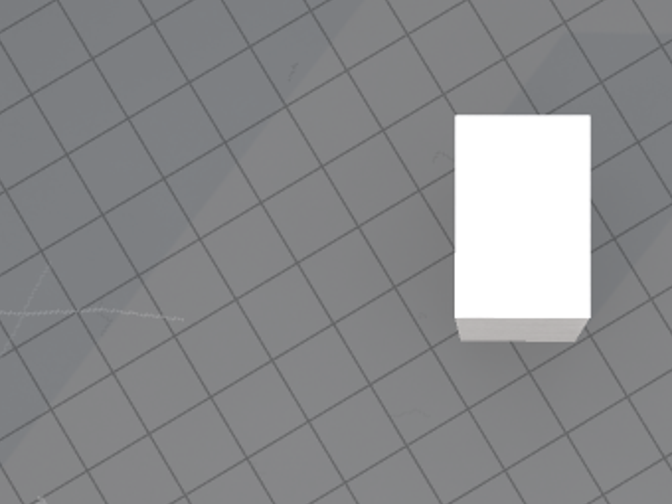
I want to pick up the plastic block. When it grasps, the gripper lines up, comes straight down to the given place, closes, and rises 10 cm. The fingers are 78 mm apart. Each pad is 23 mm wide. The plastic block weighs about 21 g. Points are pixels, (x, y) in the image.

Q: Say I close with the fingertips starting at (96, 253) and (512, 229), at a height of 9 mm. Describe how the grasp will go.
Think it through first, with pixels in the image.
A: Way in: a finger hits the plastic block at (528, 273).
Answer: A finger hits the plastic block on the way in.
